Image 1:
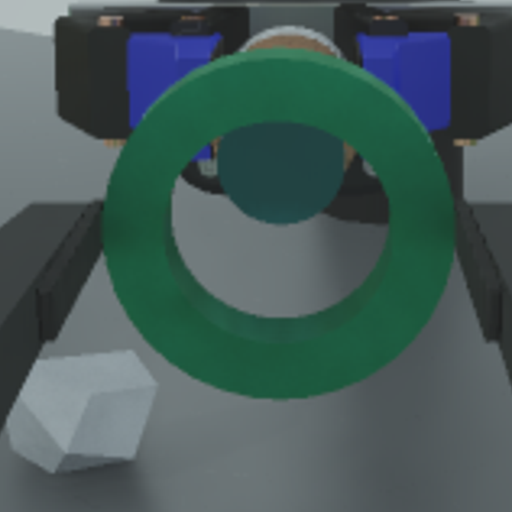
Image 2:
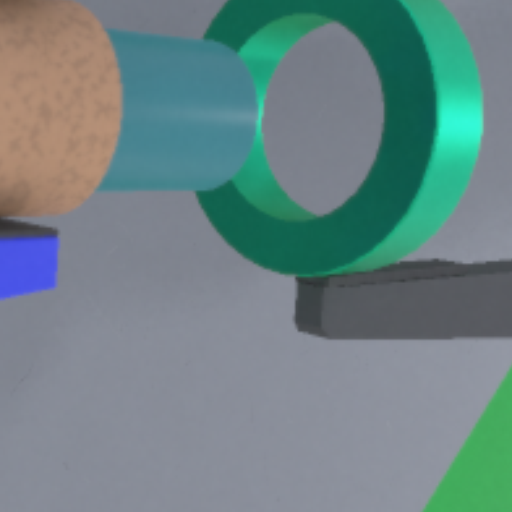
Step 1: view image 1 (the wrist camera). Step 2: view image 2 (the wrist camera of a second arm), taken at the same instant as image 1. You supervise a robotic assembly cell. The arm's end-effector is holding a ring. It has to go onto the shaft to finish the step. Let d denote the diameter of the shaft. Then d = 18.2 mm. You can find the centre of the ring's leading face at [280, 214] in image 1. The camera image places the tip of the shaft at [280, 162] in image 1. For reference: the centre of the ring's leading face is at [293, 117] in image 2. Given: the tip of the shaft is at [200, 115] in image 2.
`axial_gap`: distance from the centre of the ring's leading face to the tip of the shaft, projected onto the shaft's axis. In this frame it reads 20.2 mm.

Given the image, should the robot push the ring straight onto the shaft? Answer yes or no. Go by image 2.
Yes. It's lined up and straight, so slide it straight on.
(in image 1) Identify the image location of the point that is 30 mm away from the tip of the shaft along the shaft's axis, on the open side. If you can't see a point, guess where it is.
[274, 217]
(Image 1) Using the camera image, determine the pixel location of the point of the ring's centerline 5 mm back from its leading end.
[279, 224]
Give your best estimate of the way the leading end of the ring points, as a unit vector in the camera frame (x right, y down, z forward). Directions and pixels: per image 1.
[-0.01, -0.24, 0.97]
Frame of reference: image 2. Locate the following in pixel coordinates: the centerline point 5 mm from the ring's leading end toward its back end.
[317, 119]
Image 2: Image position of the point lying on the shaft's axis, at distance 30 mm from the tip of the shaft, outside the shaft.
[351, 124]
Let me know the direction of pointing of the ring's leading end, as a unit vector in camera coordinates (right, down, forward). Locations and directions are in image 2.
[-0.80, 0.01, -0.61]
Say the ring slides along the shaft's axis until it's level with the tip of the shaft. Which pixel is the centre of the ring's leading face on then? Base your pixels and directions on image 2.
[187, 111]
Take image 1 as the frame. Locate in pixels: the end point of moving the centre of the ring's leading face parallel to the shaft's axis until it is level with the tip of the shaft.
[284, 177]
